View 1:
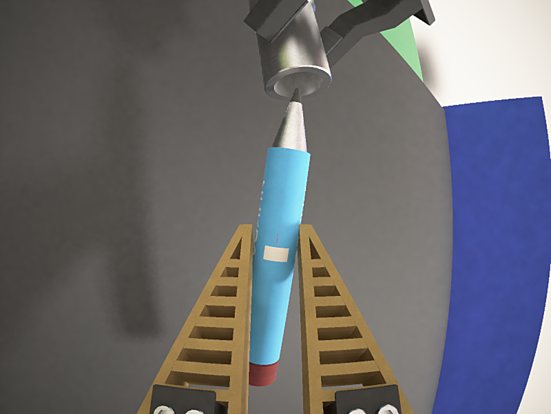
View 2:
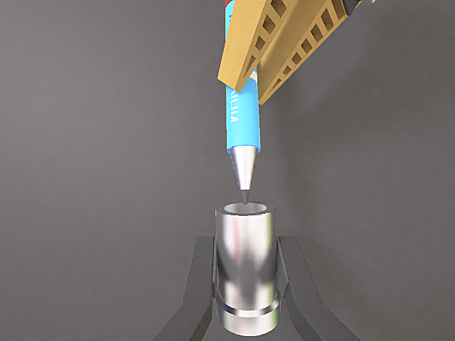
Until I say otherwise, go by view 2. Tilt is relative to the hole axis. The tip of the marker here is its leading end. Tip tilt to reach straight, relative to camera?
18.8° away from the camera.
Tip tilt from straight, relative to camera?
18.8° toward the camera.
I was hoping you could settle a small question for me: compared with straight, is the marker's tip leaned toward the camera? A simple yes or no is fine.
Yes
